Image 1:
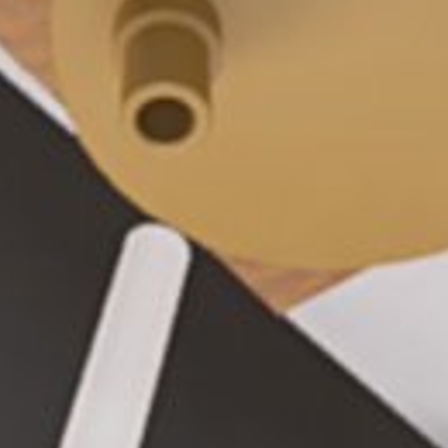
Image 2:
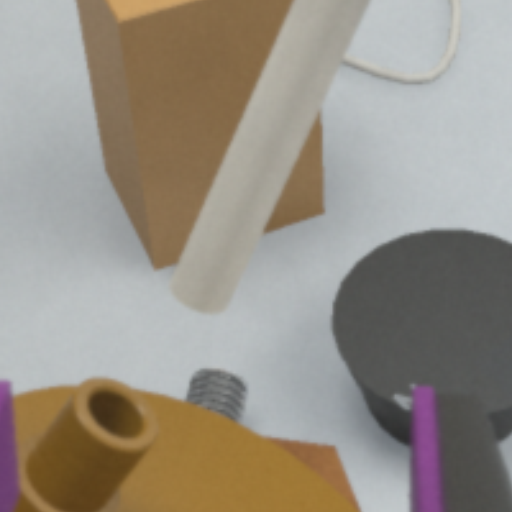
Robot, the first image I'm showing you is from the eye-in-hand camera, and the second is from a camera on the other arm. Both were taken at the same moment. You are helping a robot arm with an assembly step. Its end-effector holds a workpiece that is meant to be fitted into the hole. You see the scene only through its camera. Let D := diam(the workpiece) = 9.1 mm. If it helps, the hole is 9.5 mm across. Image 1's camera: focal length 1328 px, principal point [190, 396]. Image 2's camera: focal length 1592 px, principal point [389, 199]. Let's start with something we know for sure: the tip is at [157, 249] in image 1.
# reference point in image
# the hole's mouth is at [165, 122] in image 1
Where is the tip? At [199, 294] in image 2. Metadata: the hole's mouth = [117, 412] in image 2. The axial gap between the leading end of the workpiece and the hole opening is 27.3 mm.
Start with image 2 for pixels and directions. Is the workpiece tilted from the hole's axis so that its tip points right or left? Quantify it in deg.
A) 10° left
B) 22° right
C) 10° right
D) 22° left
C
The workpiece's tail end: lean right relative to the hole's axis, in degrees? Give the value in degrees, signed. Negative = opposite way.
-10
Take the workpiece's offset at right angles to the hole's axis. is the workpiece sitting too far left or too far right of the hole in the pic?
too far left
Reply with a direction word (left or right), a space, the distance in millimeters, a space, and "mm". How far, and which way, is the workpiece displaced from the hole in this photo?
left 0.8 mm
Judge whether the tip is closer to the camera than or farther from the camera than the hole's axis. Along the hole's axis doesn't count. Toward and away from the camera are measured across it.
Closer
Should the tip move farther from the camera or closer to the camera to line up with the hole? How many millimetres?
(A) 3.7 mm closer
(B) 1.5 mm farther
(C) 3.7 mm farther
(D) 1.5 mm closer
B
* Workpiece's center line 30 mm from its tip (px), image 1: [112, 402]
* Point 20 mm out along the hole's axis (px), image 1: [164, 208]
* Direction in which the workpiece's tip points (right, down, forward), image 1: [0.18, -0.74, 0.65]
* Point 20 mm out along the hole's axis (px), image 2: [182, 325]
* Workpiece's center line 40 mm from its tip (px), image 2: [304, 62]
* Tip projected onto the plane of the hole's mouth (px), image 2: [109, 414]
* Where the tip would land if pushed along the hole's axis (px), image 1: [160, 129]
